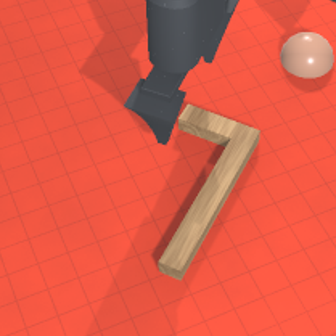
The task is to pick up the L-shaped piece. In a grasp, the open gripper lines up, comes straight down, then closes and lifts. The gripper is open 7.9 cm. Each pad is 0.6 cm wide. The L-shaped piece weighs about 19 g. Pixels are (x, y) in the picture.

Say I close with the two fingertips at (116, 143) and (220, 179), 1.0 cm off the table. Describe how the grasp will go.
A finger hits the L-shaped piece on the way in.
